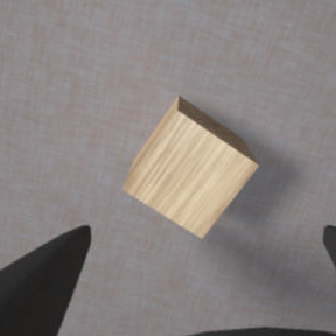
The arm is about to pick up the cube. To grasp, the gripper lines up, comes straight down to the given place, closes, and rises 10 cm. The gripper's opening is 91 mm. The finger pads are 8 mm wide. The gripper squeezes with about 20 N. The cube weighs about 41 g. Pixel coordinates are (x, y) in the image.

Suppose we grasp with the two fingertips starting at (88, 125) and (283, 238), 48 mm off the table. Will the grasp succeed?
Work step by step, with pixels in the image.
Way in: clear.
Between the pads: nothing. They close 7 mm short of it.
Answer: No
